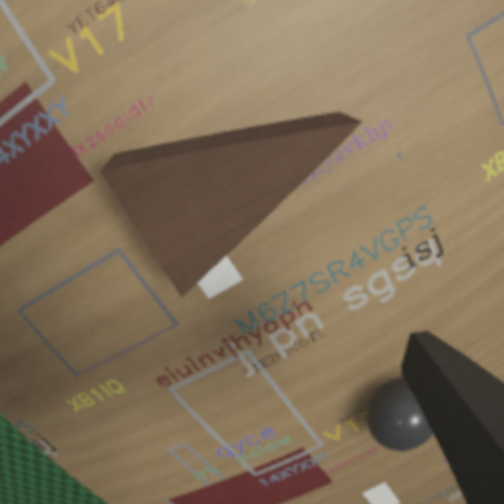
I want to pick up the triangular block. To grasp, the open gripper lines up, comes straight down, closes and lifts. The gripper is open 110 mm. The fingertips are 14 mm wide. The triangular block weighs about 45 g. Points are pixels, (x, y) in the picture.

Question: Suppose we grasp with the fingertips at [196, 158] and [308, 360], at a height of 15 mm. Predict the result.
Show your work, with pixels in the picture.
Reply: Way in: a finger hits the triangular block at [179, 167].
Answer: A finger hits the triangular block on the way in.
